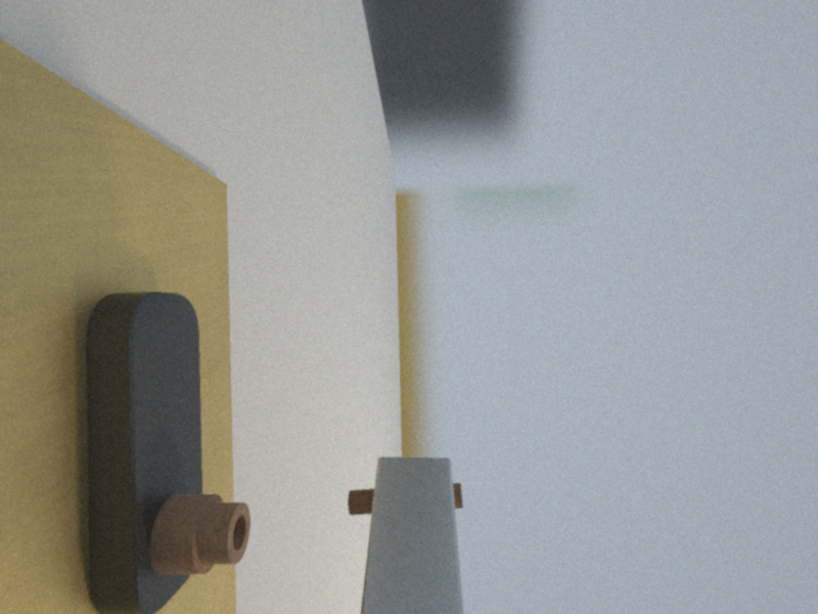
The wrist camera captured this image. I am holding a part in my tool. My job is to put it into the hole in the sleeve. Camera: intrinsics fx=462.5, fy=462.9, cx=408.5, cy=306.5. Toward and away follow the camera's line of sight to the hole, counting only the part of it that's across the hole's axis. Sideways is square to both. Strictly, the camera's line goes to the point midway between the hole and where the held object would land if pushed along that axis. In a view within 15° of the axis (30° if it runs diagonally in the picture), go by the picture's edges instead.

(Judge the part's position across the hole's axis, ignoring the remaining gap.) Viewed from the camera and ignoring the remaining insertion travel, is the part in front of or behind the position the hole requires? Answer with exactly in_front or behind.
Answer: behind
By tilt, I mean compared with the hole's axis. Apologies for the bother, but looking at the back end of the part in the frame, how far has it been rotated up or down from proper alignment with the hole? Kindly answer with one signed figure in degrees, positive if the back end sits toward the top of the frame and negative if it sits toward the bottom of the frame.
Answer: +3°
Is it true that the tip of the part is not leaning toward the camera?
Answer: Yes
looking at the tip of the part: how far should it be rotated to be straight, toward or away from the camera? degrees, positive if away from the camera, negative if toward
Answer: -4°
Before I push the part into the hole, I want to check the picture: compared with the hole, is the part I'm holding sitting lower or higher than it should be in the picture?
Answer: higher
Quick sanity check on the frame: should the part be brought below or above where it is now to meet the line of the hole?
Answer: Below
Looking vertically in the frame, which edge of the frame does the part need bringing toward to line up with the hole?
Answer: The bottom edge
